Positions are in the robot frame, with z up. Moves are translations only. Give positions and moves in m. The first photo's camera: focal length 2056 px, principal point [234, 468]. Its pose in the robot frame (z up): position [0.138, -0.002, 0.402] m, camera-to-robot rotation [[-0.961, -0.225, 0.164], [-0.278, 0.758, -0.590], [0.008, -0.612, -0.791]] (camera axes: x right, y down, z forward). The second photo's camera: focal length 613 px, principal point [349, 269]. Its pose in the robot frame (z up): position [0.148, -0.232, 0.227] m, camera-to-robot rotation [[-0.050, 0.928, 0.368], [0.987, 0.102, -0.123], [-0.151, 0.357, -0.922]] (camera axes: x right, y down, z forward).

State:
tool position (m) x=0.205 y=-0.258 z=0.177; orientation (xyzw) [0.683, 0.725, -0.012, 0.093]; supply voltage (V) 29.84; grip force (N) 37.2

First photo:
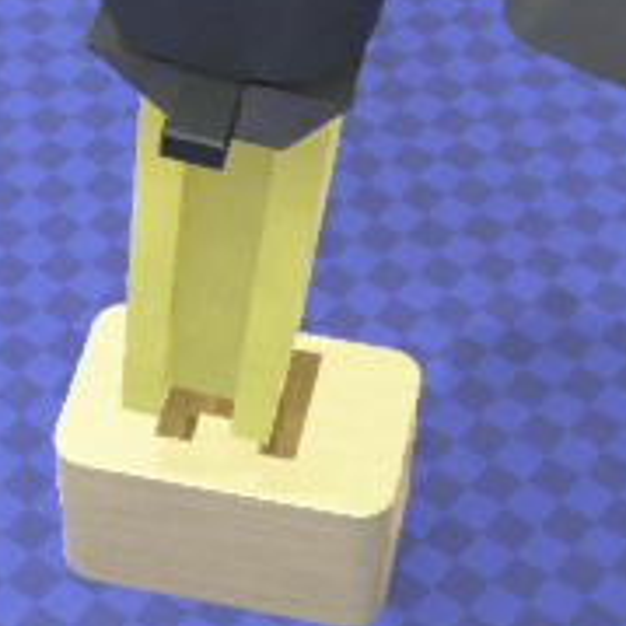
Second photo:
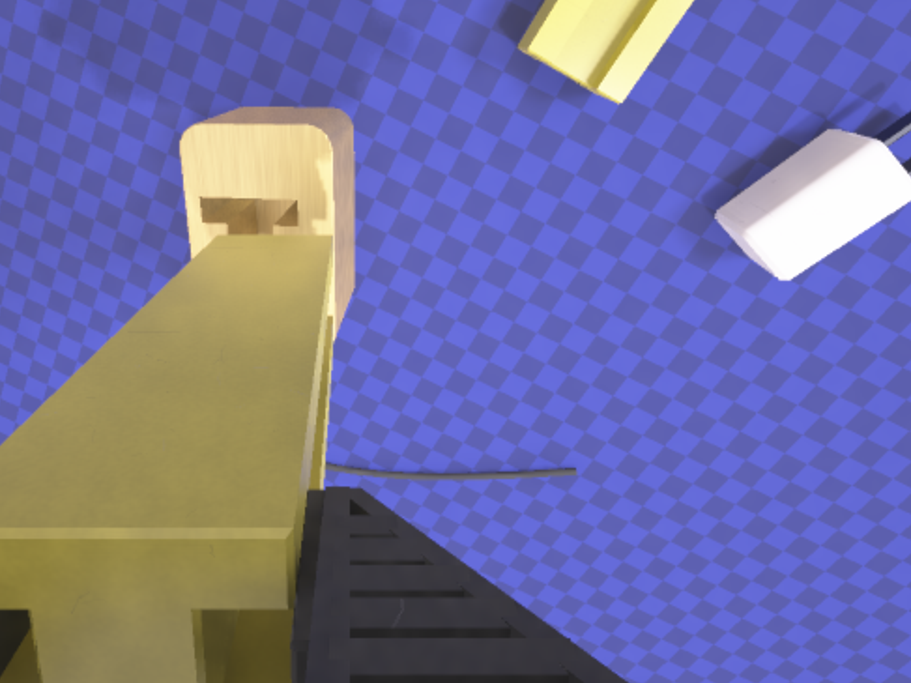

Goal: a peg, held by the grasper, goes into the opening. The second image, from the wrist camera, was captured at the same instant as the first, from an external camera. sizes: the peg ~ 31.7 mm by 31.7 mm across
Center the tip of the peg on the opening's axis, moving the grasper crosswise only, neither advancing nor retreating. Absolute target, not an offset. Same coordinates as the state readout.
x=0.203 y=-0.274 z=0.177
